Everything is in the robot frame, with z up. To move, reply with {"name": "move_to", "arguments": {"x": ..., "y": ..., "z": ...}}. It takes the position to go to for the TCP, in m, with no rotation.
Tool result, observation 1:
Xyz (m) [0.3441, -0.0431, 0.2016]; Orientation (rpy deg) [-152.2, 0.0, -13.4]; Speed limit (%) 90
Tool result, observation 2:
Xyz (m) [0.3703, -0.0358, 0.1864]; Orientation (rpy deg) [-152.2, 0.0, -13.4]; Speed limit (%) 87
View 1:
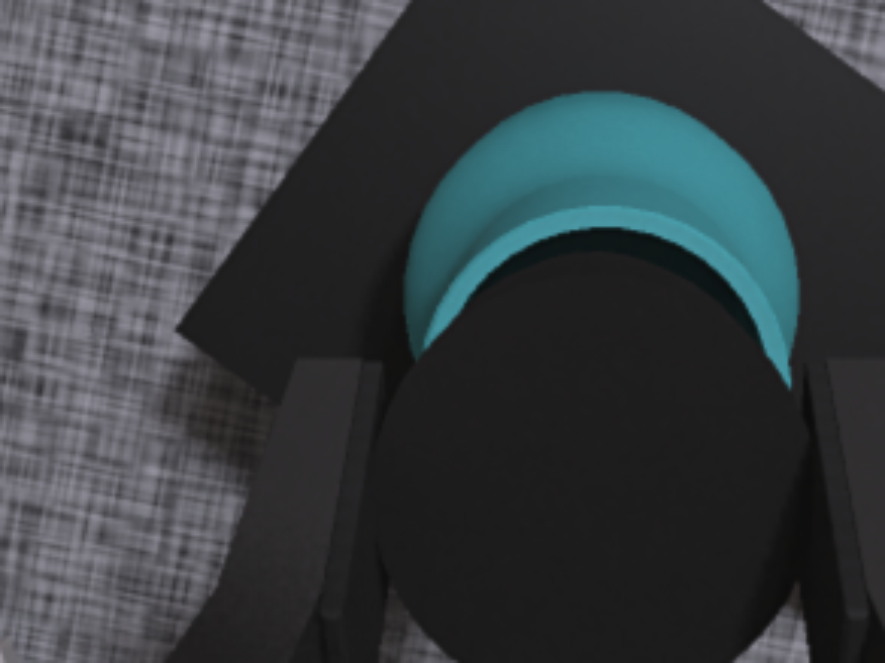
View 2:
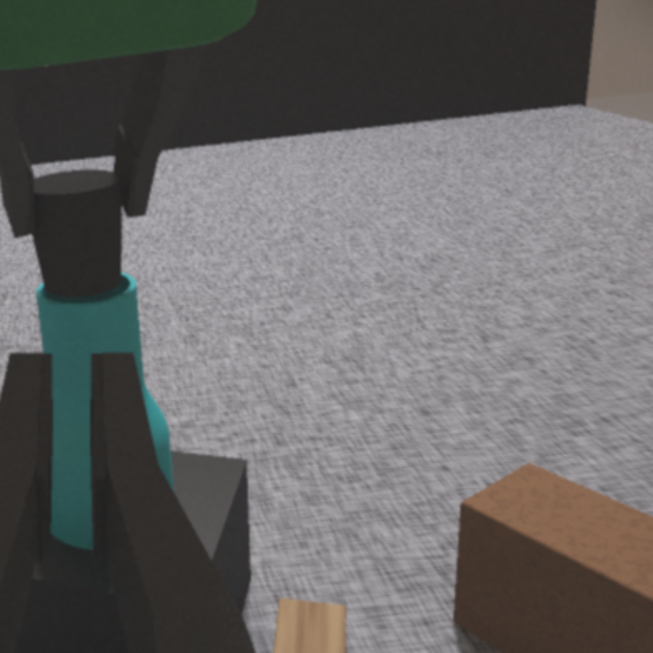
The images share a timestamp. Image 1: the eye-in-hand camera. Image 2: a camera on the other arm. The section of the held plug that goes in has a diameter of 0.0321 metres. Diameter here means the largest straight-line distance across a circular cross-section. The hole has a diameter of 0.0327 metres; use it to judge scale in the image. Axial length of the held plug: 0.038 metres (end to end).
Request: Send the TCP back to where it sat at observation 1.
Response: {"name": "move_to", "arguments": {"x": 0.3441, "y": -0.0431, "z": 0.2016}}
